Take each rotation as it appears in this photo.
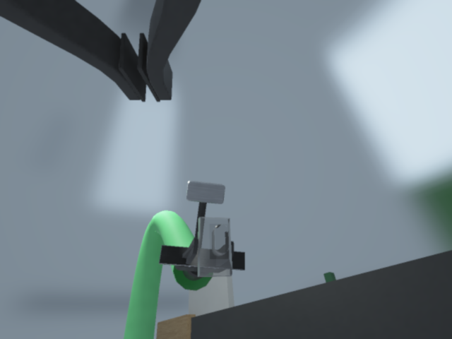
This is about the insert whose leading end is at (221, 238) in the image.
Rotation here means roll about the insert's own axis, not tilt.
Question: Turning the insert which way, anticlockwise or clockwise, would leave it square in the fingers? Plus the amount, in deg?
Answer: clockwise, 5°
